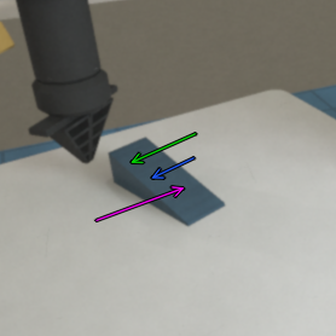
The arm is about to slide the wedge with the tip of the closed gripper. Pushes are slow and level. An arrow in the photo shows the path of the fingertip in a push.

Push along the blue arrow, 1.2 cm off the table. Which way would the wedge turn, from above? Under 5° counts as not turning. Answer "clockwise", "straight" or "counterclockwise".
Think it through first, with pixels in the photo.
The push goes from (193, 158) to (152, 177).
In the photo, it goes mostly left.
The center of mass is at (155, 177).
The push's line passes through the center of mass.
Pushing left, through the center of mass, slides it with almost no turn.
Answer: straight
